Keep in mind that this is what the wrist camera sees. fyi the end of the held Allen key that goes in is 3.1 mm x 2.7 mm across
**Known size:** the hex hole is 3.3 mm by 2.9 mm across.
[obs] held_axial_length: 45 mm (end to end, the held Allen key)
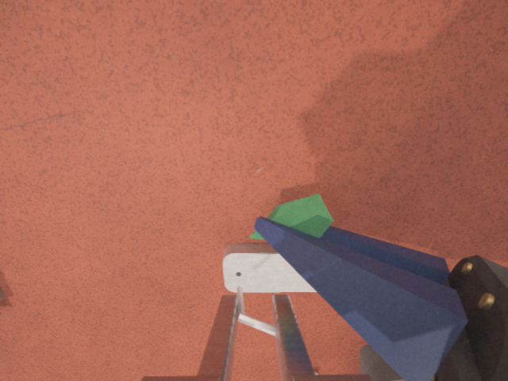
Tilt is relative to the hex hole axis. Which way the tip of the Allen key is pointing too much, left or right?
It points too much to the left.
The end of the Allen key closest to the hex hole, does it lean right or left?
It leans left.
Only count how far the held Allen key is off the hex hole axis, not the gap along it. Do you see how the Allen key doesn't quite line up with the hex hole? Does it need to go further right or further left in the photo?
It needs to go further left.
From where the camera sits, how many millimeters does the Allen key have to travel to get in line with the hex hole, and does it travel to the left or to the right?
1 mm, to the left
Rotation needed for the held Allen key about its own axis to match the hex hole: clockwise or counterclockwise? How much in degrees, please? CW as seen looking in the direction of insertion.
Unclear from this view: somewhere between 8° counterclockwise and 68° counterclockwise. A closer look or another angle would help.
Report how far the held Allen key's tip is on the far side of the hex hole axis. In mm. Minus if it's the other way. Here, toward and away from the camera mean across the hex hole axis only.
-3
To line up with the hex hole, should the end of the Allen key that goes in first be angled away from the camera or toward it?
toward
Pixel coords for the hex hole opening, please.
[238, 274]
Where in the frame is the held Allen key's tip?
[239, 288]
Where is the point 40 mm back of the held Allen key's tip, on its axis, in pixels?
[241, 315]
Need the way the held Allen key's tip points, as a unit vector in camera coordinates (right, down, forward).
[-0.07, 0.11, 0.99]
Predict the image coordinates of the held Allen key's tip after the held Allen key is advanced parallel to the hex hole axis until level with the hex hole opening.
[240, 271]
